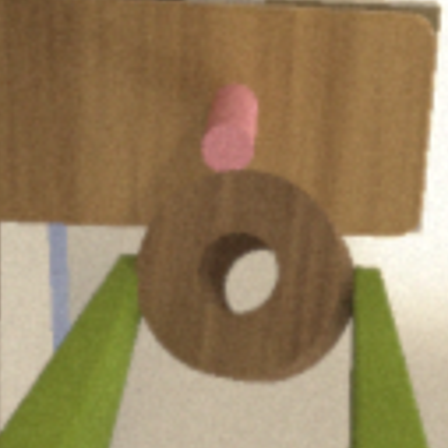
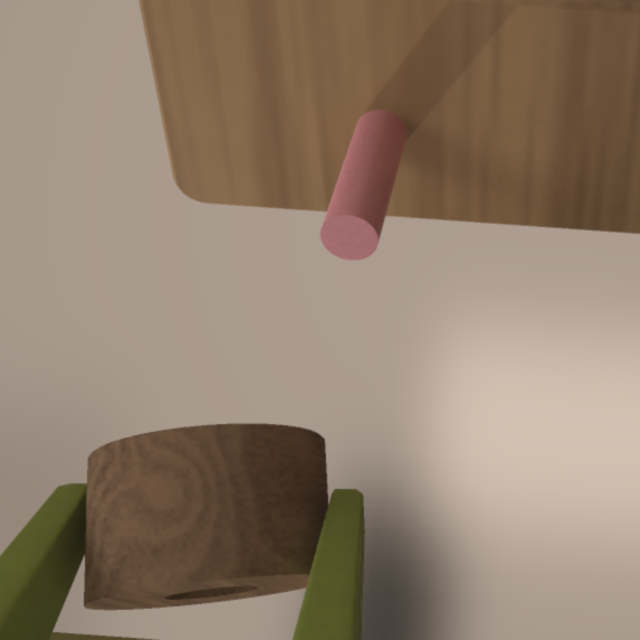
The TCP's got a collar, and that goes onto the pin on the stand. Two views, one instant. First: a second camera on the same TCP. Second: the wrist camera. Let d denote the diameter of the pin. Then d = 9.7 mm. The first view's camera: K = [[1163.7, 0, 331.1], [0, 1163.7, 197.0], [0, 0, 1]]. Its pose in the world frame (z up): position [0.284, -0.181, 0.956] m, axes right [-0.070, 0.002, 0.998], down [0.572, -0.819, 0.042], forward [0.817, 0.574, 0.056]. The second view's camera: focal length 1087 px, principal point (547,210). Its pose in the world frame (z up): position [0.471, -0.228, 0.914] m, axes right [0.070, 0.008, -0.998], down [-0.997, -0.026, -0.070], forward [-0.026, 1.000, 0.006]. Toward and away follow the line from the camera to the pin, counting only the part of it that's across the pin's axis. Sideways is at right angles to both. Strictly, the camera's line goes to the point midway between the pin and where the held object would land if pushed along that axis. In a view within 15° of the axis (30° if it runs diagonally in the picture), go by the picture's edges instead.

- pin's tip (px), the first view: (227,149)
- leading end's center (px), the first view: (261,287)
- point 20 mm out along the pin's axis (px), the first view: (222,182)
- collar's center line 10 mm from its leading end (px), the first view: (248,278)
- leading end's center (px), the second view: (210,449)
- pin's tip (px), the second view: (349,238)
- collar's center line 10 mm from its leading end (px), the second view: (211,531)
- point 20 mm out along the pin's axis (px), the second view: (324,320)
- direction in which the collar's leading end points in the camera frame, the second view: [-0.13, -0.92, 0.38]
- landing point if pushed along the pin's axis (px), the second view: (301,206)
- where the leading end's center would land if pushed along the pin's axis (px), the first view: (266,180)
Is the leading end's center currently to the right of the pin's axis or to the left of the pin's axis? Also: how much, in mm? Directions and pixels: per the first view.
7.8 mm right
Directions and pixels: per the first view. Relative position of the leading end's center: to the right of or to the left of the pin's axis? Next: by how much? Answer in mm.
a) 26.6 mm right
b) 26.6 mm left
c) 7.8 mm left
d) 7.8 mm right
d
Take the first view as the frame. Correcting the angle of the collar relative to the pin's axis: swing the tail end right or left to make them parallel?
right
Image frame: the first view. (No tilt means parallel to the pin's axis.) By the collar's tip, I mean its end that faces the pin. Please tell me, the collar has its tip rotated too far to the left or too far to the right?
Too far to the right.
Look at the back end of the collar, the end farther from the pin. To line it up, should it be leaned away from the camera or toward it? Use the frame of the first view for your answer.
Away
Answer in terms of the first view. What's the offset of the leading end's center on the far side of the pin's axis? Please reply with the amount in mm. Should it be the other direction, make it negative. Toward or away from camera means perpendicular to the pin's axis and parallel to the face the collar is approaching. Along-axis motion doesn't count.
5.5
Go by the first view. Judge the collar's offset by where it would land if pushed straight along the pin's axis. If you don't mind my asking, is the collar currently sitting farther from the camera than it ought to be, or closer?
farther
